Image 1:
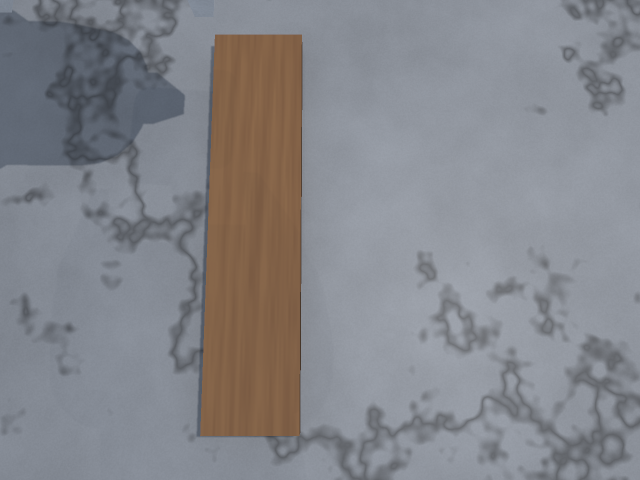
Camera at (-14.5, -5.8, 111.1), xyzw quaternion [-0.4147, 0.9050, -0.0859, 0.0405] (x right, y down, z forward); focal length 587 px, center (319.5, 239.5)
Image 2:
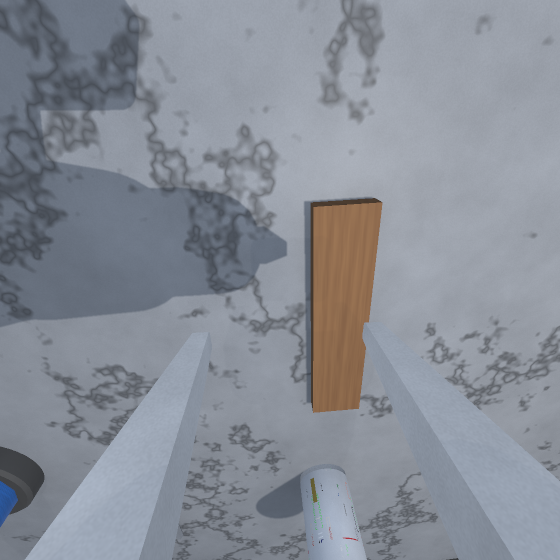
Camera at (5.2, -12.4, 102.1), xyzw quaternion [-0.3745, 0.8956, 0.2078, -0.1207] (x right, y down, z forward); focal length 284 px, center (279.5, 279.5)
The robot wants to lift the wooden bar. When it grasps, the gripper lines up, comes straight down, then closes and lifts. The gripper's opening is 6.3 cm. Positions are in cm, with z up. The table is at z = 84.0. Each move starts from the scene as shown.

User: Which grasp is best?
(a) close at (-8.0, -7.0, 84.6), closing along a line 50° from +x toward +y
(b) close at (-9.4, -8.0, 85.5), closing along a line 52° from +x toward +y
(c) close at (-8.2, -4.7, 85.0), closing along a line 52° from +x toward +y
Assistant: (a)

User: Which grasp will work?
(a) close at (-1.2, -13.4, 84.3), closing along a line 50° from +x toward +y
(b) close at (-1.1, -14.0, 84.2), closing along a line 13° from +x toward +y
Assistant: (a)

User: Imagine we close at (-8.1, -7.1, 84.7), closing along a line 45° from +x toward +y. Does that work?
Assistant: Yes.

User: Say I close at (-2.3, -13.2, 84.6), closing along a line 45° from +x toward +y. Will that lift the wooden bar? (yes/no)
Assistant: yes

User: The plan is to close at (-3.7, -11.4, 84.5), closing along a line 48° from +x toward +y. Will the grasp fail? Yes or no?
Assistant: No
